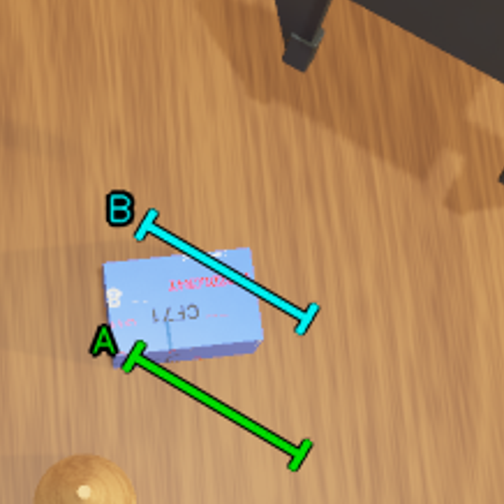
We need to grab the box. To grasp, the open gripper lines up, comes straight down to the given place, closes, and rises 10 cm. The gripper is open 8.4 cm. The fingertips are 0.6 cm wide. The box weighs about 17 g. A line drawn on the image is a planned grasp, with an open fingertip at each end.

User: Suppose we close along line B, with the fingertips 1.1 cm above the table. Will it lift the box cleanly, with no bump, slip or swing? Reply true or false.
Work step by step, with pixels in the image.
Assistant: Open fingertips: (146, 224) and (307, 318)
Way in: clear.
The fingers overlap it by 1.5 cm from their tips.
They meet a corner or a slope.
That's too steep for friction to hold.
Answer: false
